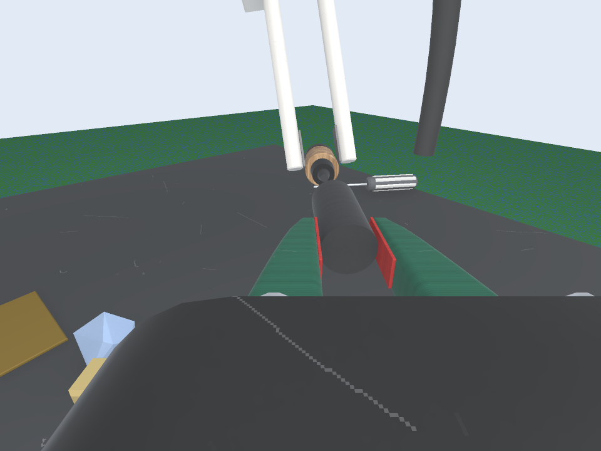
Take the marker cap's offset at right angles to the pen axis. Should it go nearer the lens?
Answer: Yes
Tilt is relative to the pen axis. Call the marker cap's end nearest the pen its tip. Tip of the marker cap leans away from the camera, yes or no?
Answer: No
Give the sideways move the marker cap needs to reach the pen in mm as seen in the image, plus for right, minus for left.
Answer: -1.0 mm
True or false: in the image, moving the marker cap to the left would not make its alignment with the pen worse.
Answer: True
